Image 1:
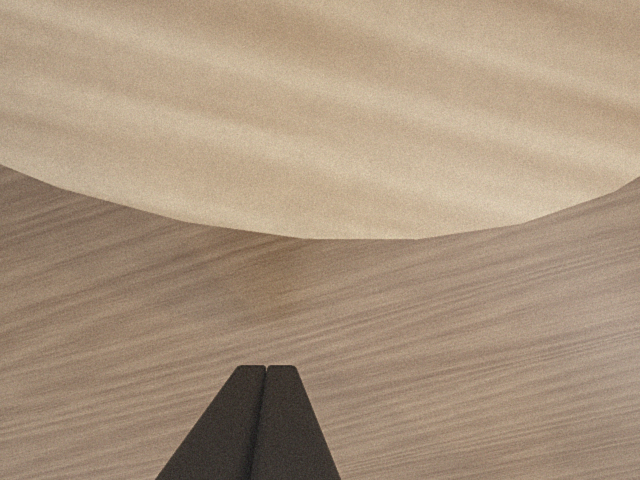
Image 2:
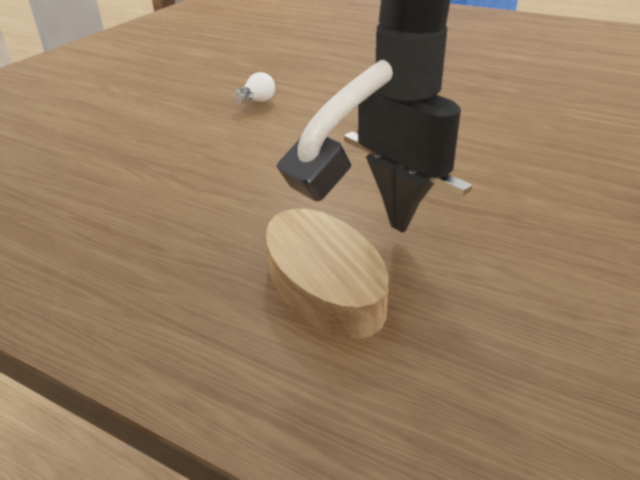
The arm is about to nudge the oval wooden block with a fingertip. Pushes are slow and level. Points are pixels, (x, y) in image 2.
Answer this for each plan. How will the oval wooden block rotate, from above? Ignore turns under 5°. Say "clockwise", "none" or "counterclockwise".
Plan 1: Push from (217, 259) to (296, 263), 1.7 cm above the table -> none
